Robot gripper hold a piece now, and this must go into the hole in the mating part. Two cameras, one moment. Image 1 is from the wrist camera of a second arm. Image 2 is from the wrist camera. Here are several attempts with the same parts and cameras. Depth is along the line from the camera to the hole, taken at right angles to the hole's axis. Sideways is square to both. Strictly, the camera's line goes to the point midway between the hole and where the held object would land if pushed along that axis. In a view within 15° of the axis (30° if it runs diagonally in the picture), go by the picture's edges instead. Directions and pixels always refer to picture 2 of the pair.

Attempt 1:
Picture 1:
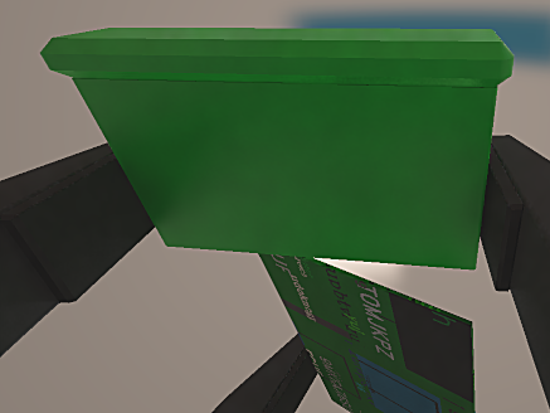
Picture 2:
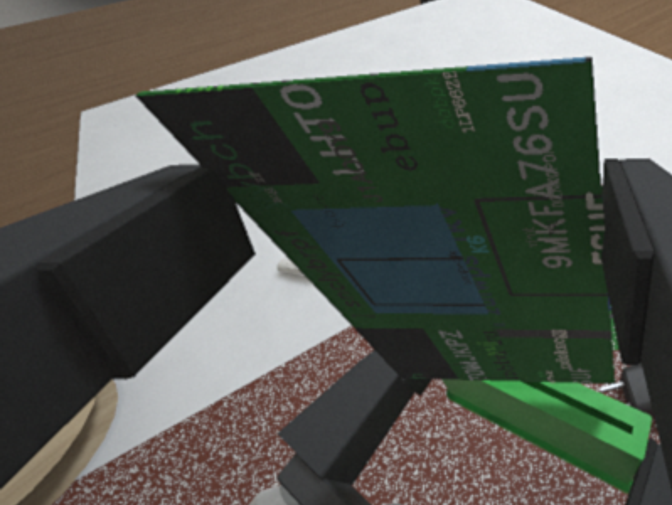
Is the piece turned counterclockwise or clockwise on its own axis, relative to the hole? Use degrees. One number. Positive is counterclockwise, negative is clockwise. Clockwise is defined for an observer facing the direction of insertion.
19
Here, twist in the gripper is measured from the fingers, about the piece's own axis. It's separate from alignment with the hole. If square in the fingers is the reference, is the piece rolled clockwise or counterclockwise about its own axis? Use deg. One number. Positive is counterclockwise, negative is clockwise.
-5
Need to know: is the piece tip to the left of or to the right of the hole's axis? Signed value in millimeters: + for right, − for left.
-5.2
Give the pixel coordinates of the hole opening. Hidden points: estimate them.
(528, 381)
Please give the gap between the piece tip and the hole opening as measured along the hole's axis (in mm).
5.1 mm

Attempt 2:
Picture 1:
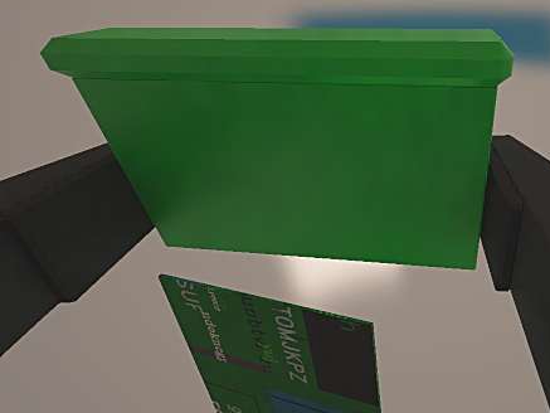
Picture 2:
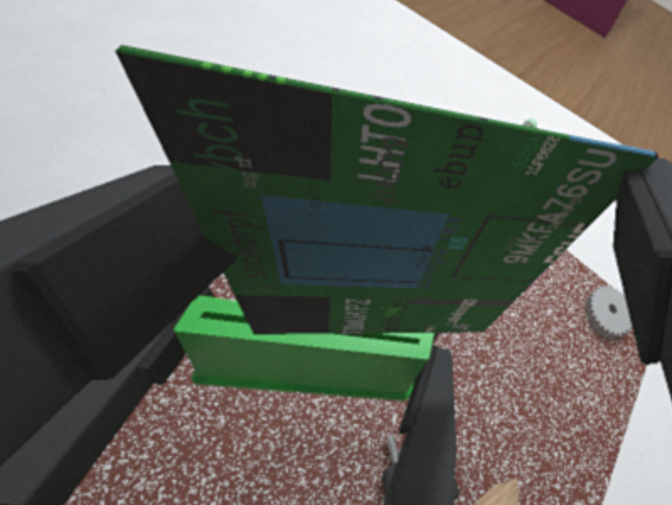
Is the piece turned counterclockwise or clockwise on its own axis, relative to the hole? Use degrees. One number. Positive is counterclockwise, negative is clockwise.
7
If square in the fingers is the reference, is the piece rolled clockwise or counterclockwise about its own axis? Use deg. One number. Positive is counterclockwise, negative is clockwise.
5
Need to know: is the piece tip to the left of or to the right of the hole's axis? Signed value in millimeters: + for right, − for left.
14.9
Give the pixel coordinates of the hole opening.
(318, 329)
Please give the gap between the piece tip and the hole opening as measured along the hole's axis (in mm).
14.9 mm

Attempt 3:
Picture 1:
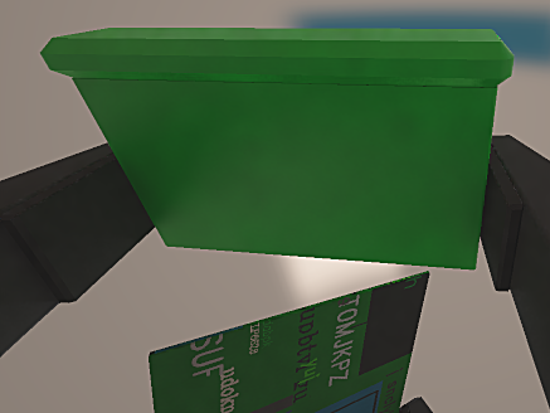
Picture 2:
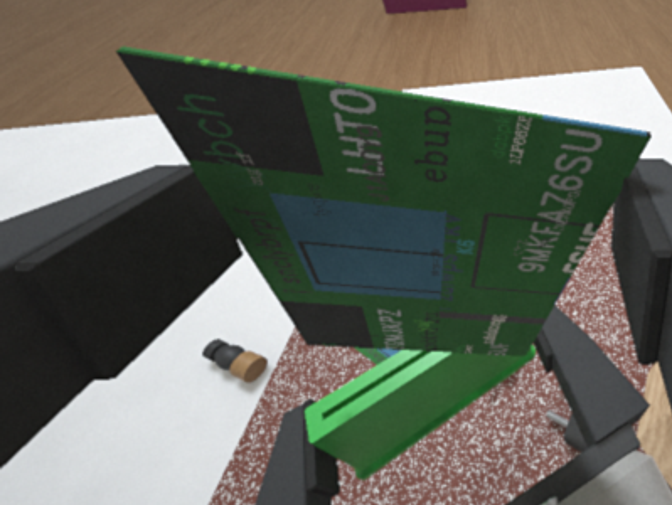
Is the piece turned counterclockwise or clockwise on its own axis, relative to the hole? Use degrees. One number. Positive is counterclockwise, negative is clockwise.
-32
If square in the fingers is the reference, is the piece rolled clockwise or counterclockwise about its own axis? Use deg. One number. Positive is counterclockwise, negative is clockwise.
0
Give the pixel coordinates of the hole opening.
(425, 352)
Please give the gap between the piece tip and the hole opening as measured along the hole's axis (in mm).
13.1 mm

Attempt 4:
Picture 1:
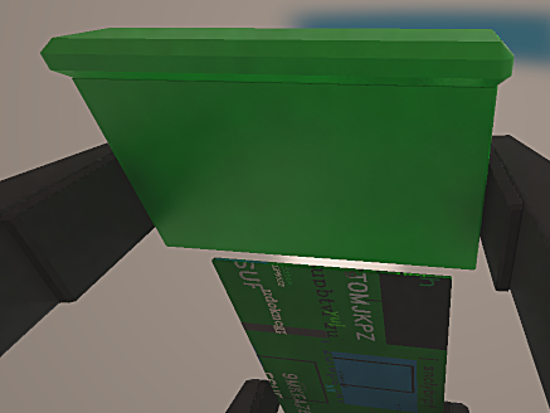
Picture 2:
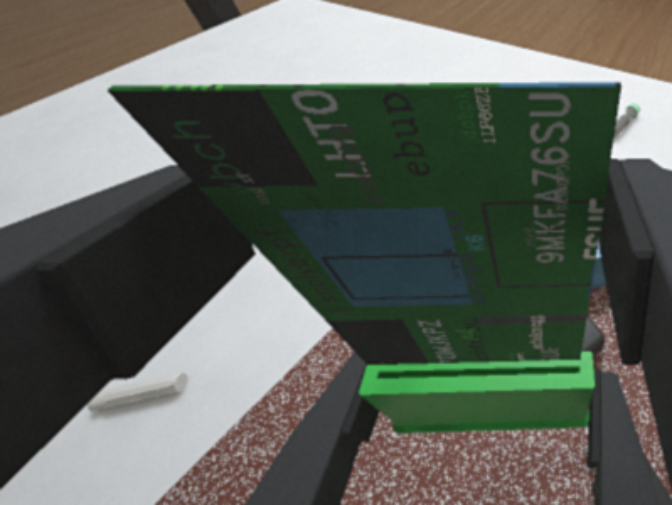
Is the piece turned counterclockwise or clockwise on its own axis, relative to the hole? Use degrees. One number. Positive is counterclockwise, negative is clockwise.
0
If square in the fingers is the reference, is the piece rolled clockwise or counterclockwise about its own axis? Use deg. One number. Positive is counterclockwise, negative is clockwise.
0
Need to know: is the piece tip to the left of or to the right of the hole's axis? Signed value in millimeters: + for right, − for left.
0.0
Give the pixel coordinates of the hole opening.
(479, 372)
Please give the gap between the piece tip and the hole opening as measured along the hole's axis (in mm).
8.9 mm

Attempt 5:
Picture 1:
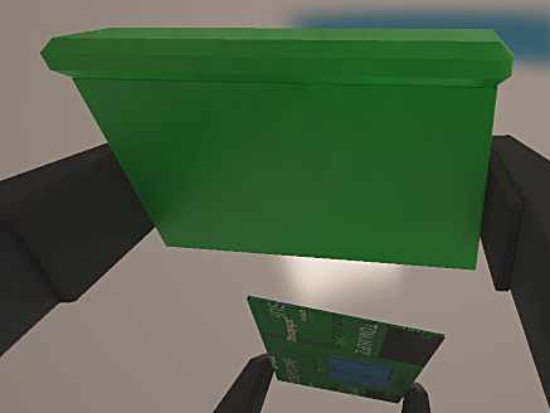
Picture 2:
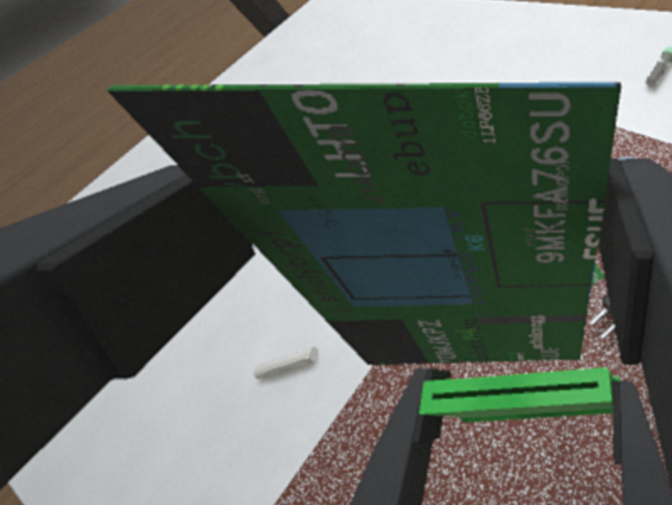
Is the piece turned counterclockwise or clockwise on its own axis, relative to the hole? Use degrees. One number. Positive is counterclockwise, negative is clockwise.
0
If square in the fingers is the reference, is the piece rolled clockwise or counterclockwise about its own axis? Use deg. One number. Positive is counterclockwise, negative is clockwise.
0
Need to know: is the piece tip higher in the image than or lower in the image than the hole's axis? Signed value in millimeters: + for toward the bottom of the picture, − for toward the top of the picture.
-3.6
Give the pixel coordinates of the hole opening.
(512, 390)
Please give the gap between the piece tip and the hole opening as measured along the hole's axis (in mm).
34.1 mm
